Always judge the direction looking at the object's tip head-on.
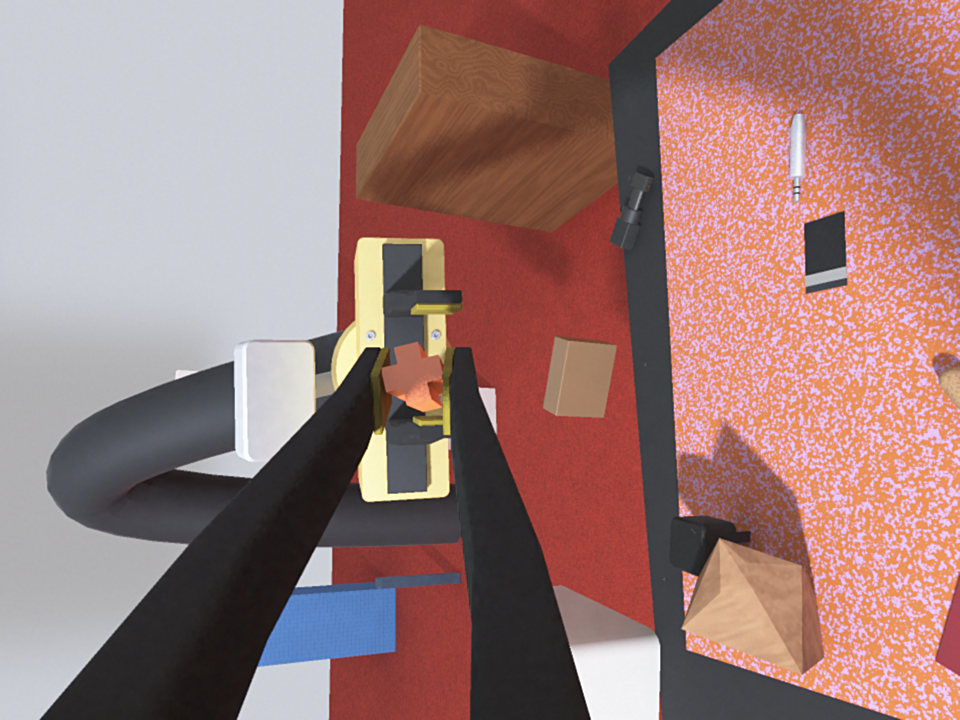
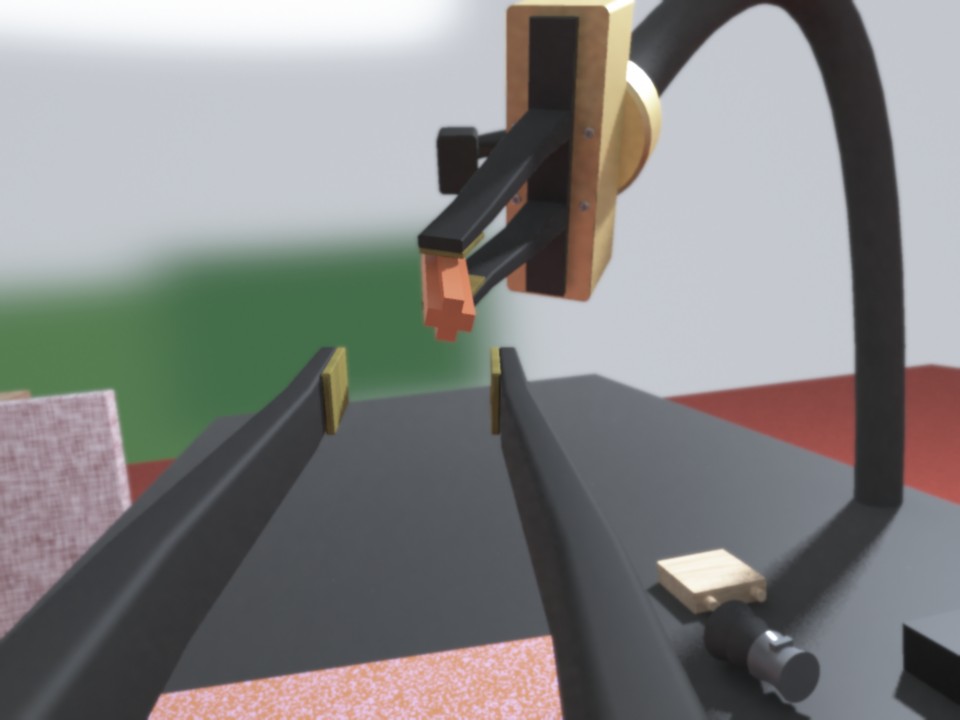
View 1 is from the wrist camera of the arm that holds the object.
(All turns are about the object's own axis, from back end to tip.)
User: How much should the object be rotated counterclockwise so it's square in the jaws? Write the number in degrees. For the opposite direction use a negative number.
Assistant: 14
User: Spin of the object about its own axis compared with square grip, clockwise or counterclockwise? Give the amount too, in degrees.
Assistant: 14° clockwise
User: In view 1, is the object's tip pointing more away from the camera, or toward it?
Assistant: away
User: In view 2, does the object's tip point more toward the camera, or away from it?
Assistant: toward
